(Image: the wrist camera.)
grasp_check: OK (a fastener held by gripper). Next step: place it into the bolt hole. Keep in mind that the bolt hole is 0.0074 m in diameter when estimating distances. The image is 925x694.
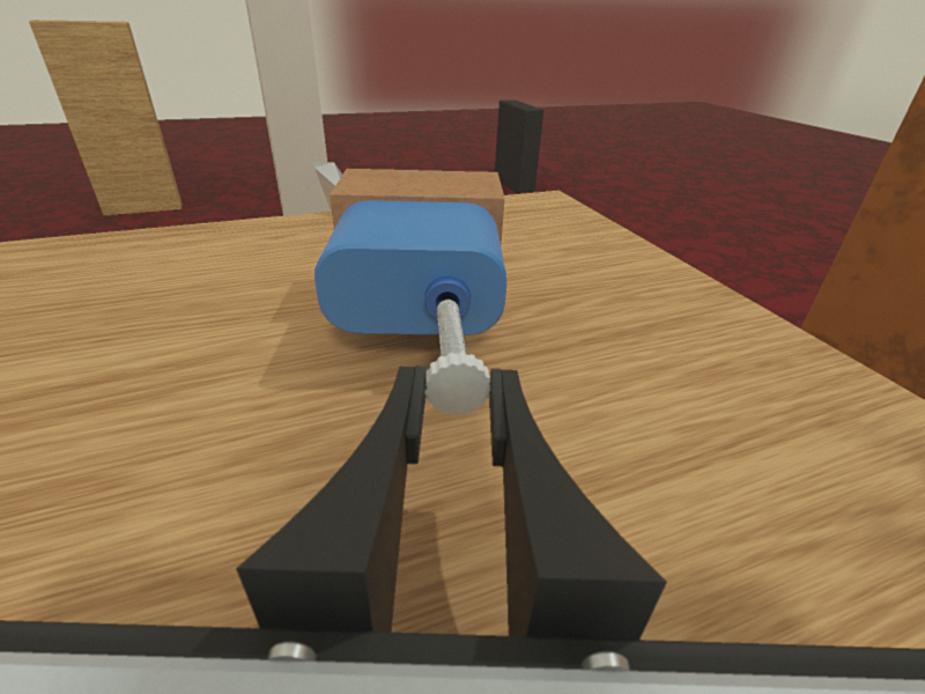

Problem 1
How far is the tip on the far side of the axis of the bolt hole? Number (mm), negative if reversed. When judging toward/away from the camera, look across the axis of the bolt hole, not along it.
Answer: -6
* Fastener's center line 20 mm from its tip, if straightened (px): (447, 350)
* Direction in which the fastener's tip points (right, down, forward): [-0.09, -0.56, 0.82]
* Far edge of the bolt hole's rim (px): (447, 313)
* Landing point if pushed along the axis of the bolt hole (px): (448, 285)
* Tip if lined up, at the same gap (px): (447, 326)
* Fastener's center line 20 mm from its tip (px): (453, 349)
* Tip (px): (447, 309)
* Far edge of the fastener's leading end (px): (447, 318)
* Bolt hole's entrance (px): (447, 302)
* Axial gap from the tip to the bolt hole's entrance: 14 mm
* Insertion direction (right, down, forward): [-0.01, -0.57, 0.82]
